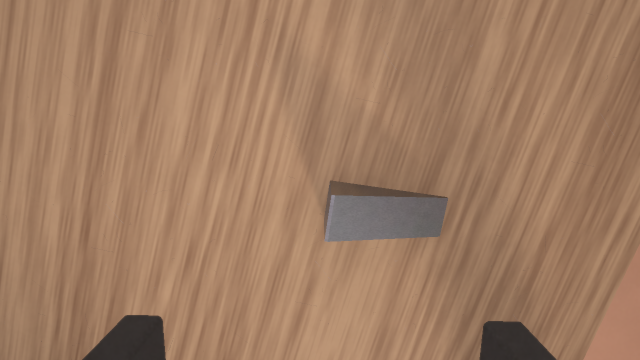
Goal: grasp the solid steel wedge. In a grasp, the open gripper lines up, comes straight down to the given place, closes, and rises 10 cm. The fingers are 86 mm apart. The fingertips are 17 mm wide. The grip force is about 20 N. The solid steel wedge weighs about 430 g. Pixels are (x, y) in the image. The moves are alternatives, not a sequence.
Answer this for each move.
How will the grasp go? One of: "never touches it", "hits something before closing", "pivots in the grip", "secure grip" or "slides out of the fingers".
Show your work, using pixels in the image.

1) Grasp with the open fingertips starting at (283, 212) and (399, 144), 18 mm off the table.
Way in: clear.
The fingers overlap it by 25 mm from their tips.
They meet a corner or a slope.
That's too steep for friction to hold.
Answer: slides out of the fingers

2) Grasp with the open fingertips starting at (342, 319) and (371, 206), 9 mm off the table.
Way in: a finger hits the solid steel wedge at (362, 211).
Answer: hits something before closing

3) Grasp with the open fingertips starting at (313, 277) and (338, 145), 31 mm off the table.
Way in: clear.
The fingers overlap it by 13 mm from their tips.
Width at the pads: 28 mm
Once gripped, the pads press on it head-on.
Weight: about 430 g
Center of mass: (371, 211), 27 mm horizontally from the middle of where it's gripped
The pads can hold that.
Answer: secure grip

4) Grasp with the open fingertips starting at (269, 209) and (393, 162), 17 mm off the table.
Way in: clear.
The fingers overlap it by 26 mm from their tips.
They meet a corner or a slope.
That's too steep for friction to hold.
Answer: slides out of the fingers

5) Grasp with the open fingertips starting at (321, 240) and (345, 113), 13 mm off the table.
Way in: clear.
The fingers overlap it by 30 mm from their tips.
Width at the pads: 29 mm
Once gripped, the pads press on it about 5° from head-on.
Weight: about 430 g
Center of mass: (371, 211), 27 mm horizontally from the middle of where it's gripped
The pads can hold that.
Answer: secure grip

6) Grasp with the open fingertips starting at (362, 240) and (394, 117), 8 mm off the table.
Way in: clear.
The fingers overlap it by 26 mm from their tips.
Width at the pads: 27 mm
Once gripped, the pads press on it head-on.
Weight: about 430 g
Center of mass: (371, 211), 1 mm horizontally from the middle of where it's gripped
The pads can hold that.
Answer: secure grip

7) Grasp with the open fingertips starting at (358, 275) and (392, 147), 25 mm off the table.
Way in: clear.
The fingers overlap it by 9 mm from their tips.
Width at the pads: 28 mm
Once gripped, the pads press on it about 5° from head-on.
Weight: about 430 g
Center of mass: (371, 211), 1 mm horizontally from the middle of where it's gripped
The pads can hold that.
Answer: secure grip

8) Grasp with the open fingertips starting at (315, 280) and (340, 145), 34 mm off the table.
Way in: clear.
The fingers overlap it by 9 mm from their tips.
Width at the pads: 28 mm
Once gripped, the pads press on it head-on.
Weight: about 430 g
Center of mass: (371, 211), 27 mm horizontally from the middle of where it's gripped
The pads can hold that.
Answer: secure grip
